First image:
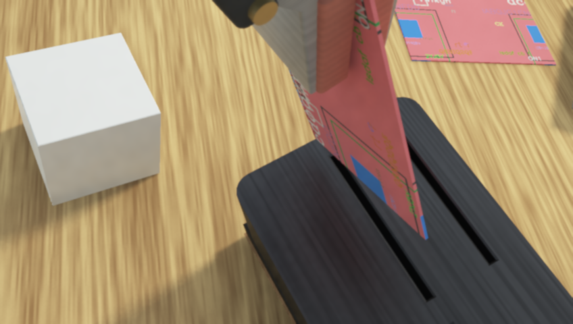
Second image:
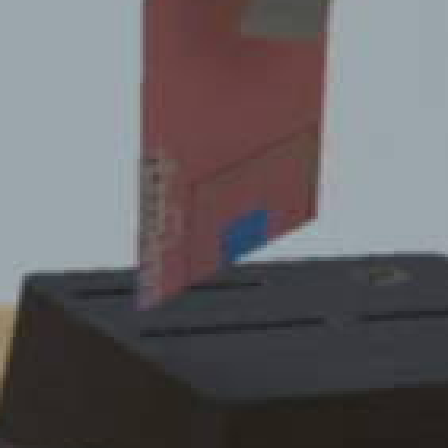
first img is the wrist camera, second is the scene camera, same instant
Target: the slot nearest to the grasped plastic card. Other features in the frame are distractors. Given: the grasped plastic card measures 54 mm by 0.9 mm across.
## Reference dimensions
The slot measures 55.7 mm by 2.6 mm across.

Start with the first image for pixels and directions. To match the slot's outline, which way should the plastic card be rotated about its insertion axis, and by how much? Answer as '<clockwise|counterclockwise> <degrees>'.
clockwise 7
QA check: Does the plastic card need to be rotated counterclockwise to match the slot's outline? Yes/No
No
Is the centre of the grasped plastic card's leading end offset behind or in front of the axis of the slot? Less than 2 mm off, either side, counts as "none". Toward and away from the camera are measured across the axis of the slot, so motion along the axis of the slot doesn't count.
behind
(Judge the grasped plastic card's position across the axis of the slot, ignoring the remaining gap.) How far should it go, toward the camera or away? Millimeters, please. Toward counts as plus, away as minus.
+5.6 mm
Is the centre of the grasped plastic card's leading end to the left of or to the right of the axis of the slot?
left
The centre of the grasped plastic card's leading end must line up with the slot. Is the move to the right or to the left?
right
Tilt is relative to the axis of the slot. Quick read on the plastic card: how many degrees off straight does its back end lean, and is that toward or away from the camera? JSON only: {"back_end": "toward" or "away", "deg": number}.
{"back_end": "away", "deg": 11}
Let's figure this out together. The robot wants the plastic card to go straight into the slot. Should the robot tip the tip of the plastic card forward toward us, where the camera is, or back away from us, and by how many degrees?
Back away from us, 11 degrees.
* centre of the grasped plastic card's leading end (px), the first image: (366, 183)
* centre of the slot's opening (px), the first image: (378, 221)
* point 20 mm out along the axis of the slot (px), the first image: (382, 195)
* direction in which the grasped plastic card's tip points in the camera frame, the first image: [0.29, 0.63, 0.72]
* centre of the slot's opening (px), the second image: (237, 326)
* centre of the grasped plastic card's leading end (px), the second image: (228, 263)
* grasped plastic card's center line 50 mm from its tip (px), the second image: (237, 55)
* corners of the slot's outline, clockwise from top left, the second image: (135, 331), (326, 317), (334, 322), (143, 336)
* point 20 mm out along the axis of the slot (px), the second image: (258, 240)
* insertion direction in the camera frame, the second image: [-0.19, 0.93, 0.32]
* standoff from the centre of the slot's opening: 15.1 mm
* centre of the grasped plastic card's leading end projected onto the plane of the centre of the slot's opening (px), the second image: (213, 329)
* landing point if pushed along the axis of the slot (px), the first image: (364, 203)
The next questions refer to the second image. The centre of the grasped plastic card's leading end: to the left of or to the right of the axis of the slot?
left
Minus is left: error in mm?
-4.9 mm
